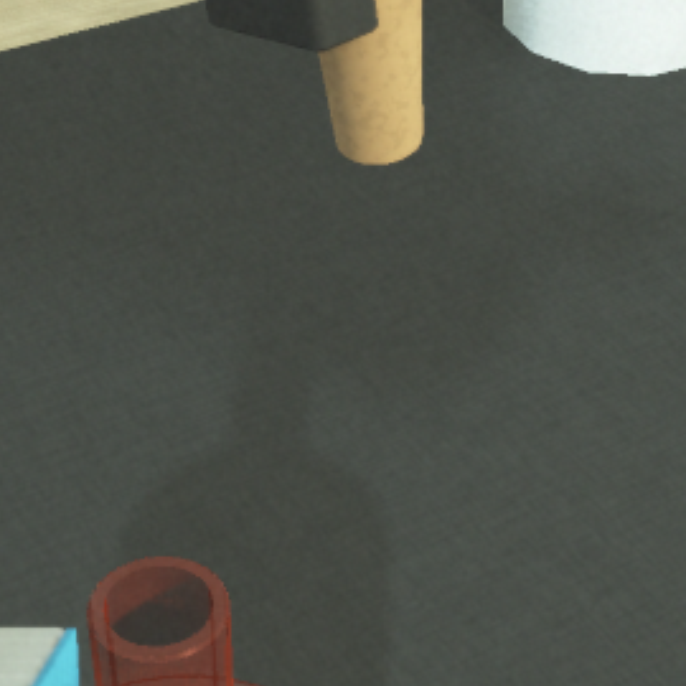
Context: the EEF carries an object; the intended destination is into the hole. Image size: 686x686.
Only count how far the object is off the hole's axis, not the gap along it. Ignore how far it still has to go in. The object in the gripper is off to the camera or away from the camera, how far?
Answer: Away from the camera, 36 mm.
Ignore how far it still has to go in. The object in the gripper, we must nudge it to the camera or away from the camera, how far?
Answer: To the camera, 36 mm.
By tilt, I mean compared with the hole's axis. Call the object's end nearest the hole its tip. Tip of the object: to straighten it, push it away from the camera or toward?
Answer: Toward
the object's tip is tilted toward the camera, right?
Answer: no
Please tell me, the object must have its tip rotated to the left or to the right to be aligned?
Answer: To the left.
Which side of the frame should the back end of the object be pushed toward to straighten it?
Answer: Right
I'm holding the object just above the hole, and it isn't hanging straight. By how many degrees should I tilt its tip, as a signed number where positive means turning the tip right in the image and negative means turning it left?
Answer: -7°
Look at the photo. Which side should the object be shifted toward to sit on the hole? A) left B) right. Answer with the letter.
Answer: A
